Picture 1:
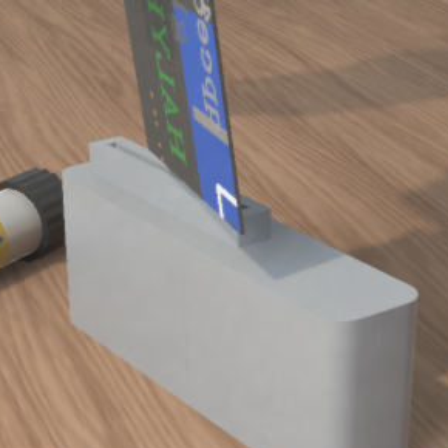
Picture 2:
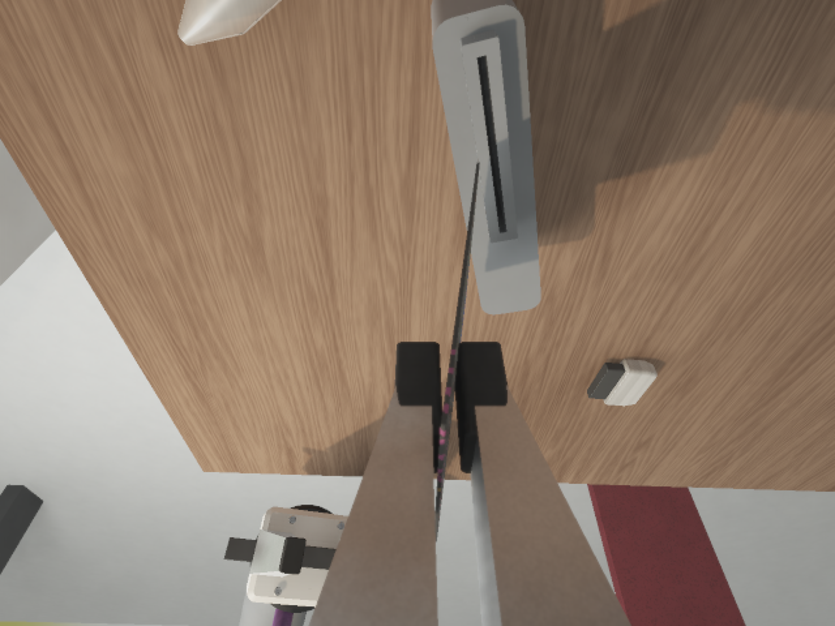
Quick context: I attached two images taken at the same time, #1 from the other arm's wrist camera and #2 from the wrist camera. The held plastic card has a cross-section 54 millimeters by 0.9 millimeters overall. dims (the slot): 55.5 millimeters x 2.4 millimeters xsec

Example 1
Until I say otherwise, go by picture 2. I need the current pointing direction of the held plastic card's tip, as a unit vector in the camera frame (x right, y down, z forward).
[0.16, -0.71, 0.69]

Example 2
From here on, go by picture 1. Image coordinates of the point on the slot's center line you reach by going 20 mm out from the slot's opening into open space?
(172, 89)

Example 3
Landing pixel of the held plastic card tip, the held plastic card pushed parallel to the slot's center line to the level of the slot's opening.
(193, 214)

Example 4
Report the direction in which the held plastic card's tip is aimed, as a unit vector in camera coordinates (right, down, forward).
[0.15, 0.85, 0.51]

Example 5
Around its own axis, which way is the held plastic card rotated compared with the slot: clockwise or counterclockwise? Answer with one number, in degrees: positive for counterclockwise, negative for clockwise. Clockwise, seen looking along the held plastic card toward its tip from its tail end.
-13

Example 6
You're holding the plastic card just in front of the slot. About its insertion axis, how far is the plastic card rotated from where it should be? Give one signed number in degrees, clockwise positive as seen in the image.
+13°

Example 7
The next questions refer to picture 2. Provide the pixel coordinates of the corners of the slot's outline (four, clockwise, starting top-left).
(476, 57), (486, 55), (506, 231), (499, 233)

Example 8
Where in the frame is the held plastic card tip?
(470, 238)

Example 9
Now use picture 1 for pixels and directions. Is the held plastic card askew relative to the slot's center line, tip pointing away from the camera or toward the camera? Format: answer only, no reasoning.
away

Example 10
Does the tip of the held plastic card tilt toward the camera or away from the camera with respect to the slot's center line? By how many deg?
4° away

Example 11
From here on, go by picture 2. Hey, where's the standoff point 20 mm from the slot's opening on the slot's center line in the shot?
(501, 191)

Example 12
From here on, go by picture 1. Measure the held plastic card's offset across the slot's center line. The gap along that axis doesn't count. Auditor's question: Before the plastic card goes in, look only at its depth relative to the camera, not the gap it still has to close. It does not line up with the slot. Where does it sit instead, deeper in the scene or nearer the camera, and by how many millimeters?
Nearer the camera, 26 mm

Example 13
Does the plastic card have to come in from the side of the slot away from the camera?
No

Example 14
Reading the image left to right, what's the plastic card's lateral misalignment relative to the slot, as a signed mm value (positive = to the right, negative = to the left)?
+4 mm

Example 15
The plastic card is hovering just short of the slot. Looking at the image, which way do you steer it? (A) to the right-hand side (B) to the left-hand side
B

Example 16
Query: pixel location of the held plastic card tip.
(193, 189)

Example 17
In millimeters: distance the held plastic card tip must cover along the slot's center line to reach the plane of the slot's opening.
6 mm

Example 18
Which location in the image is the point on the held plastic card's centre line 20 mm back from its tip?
(179, 101)

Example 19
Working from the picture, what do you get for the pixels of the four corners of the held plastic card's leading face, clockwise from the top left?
(150, 152), (154, 150), (242, 232), (238, 233)

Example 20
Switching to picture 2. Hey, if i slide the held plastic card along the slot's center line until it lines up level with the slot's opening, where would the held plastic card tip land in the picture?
(469, 228)

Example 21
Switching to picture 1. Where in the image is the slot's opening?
(174, 173)

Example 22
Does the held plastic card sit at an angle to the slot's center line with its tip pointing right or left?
right

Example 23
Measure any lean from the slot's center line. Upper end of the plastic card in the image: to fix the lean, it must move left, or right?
right

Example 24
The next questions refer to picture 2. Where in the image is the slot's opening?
(493, 156)
